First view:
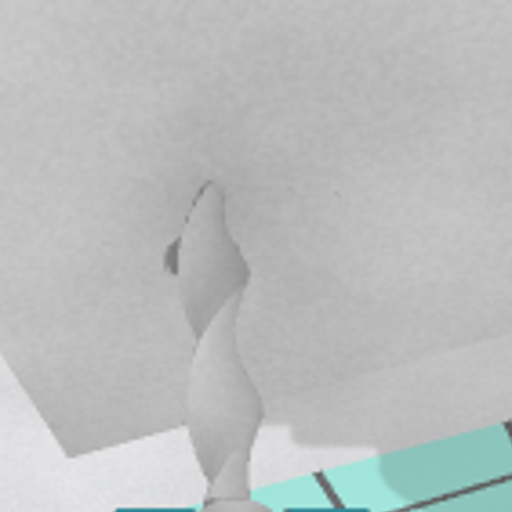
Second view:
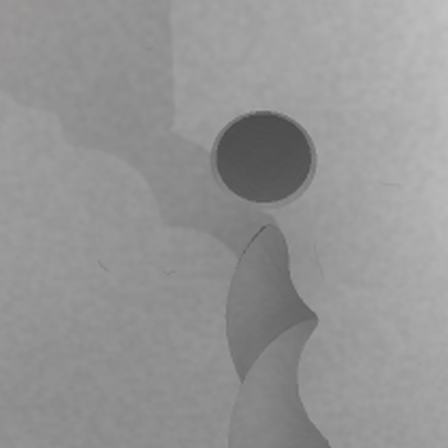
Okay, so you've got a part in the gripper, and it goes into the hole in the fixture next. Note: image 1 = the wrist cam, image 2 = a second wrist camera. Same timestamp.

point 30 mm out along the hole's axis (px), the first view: (229, 491)
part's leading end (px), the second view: (269, 264)
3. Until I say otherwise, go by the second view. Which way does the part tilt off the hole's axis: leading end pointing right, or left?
left
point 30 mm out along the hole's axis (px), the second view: (261, 377)
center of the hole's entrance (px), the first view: (201, 259)
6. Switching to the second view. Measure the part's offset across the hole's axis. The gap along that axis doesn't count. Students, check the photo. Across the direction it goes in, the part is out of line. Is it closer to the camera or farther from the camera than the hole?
Farther
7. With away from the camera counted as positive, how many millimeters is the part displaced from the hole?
7.7 mm
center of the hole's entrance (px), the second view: (263, 161)
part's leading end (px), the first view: (208, 207)
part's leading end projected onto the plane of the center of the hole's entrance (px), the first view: (207, 199)
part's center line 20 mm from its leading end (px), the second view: (277, 407)
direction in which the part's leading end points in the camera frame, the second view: [-0.04, -0.62, 0.79]
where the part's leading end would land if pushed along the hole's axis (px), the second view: (269, 257)
